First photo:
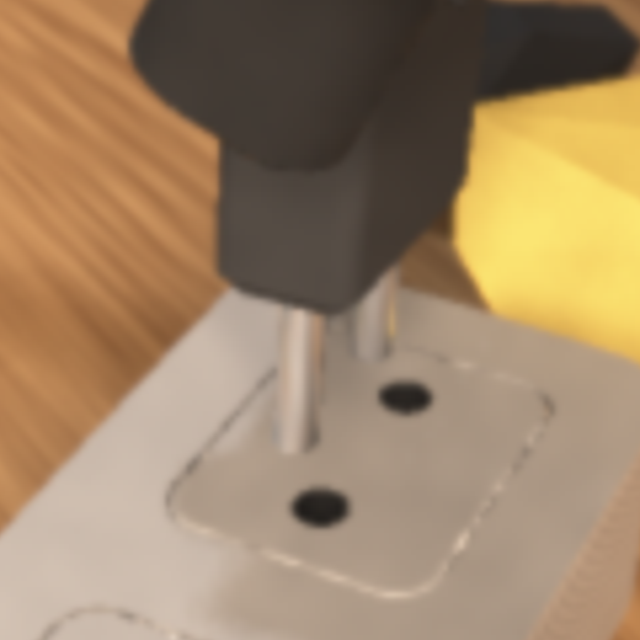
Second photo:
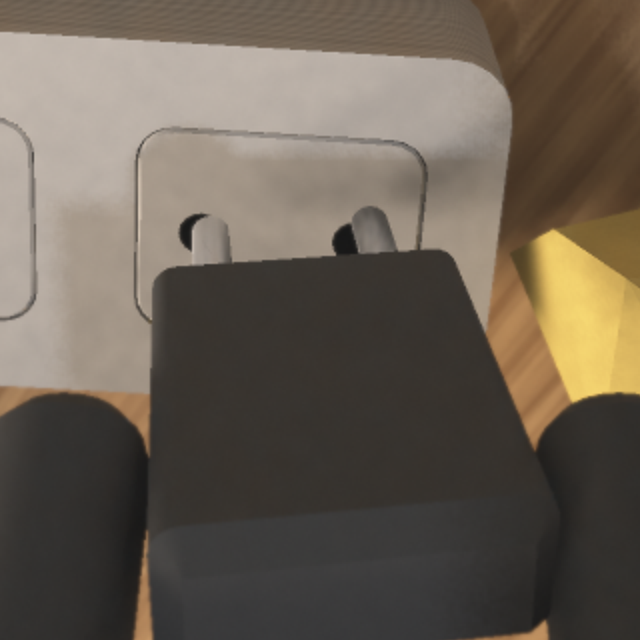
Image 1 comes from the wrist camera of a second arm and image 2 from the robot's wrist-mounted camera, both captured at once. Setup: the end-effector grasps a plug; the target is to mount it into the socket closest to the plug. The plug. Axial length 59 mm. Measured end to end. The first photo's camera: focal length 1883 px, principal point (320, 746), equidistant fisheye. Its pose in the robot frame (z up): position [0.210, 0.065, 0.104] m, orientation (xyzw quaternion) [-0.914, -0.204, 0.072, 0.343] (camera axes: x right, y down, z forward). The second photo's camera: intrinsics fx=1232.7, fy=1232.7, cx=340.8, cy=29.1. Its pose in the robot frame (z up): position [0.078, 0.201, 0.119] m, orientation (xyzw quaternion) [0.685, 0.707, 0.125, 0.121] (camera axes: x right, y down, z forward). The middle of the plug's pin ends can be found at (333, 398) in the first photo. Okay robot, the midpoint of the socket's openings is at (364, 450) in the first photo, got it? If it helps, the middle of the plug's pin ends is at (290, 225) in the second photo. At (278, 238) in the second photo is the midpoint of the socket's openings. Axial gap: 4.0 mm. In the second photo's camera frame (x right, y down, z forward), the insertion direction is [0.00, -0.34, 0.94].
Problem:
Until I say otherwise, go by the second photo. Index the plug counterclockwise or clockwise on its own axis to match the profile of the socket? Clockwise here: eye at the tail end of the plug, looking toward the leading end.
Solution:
Clockwise
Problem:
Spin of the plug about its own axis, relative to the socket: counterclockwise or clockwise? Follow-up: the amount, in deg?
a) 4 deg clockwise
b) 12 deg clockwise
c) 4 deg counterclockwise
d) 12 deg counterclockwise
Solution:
c
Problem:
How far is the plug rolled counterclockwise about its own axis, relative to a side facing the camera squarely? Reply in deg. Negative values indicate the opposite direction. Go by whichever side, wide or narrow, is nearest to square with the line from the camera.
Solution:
-9
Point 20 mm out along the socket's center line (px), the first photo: (369, 283)
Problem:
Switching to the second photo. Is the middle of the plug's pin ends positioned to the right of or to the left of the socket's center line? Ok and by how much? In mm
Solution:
1.3 mm right
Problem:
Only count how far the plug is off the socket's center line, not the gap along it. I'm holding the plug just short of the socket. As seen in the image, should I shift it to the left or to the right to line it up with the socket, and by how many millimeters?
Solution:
To the left, 1.3 mm
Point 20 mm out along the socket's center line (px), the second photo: (269, 330)
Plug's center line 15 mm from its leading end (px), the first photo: (344, 262)
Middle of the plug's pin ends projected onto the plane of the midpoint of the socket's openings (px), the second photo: (291, 209)
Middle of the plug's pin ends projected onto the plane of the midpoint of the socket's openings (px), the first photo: (333, 429)
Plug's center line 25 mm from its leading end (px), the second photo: (313, 347)
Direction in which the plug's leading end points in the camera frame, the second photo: [-0.13, -0.34, 0.93]
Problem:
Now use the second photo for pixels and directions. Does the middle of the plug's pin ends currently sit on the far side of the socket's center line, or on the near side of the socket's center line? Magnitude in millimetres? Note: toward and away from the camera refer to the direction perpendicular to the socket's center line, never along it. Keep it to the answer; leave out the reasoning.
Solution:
4.2 mm to the near side
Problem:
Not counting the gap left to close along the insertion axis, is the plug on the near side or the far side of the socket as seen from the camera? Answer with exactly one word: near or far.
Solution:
near
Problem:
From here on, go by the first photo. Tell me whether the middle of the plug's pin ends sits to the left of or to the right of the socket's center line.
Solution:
Left
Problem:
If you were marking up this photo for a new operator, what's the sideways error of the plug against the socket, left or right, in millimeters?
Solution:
Left, 3.1 mm
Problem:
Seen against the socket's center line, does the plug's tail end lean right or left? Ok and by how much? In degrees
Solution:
3 deg right
